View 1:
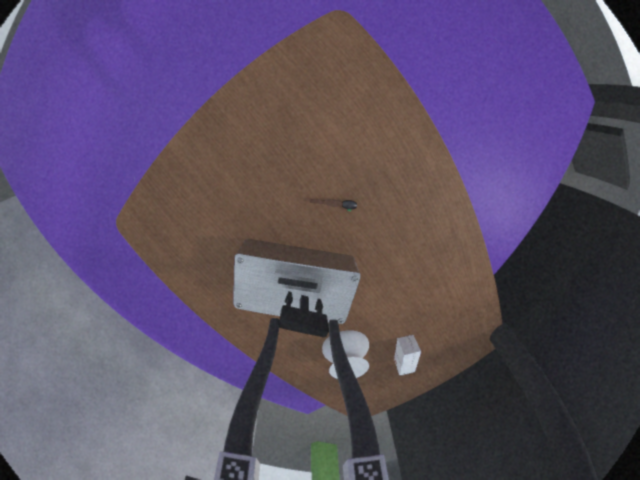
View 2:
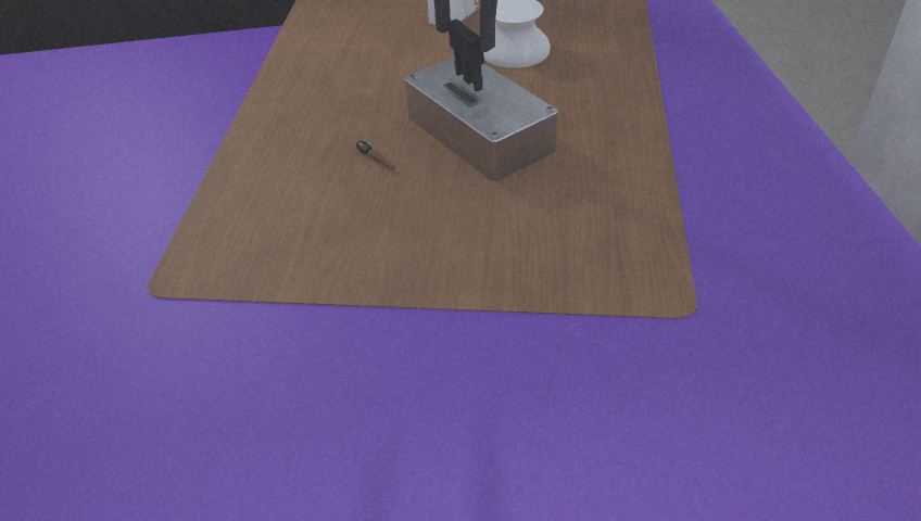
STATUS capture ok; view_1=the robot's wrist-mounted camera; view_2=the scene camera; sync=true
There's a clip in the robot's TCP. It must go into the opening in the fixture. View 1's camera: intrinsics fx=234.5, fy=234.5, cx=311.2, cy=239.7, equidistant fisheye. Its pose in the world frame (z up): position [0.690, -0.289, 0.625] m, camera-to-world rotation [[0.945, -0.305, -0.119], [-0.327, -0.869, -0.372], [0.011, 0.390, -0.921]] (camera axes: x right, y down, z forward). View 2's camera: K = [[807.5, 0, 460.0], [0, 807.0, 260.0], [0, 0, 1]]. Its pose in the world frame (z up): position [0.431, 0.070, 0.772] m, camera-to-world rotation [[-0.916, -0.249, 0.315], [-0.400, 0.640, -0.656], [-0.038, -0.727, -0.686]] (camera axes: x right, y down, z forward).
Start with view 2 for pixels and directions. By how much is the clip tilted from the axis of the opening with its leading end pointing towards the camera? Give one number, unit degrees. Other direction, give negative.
-1

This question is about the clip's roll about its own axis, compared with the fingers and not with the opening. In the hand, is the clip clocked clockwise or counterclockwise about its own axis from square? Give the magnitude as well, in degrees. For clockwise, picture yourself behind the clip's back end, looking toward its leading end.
15° clockwise

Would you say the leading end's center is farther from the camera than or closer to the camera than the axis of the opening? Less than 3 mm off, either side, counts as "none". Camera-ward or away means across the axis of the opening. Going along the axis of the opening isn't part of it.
farther

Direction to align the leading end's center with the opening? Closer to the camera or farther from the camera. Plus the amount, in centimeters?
1.44 cm closer

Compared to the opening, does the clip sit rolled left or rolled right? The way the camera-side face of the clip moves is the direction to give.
left

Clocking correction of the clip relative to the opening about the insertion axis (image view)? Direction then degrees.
CCW 7 deg
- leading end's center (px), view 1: [304, 297]
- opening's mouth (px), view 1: [297, 283]
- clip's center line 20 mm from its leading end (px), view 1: [304, 311]
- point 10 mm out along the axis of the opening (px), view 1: [297, 290]
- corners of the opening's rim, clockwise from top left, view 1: [278, 277], [318, 283], [316, 289], [277, 283]
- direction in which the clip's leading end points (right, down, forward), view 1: [-0.03, -0.35, 0.94]
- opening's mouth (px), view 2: [460, 92]
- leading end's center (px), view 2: [469, 81]
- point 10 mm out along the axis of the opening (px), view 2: [459, 80]
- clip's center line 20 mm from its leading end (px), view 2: [467, 57]
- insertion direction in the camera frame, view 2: [0.04, 0.73, 0.69]
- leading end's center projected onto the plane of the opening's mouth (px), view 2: [469, 82]
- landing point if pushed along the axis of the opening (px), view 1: [304, 297]
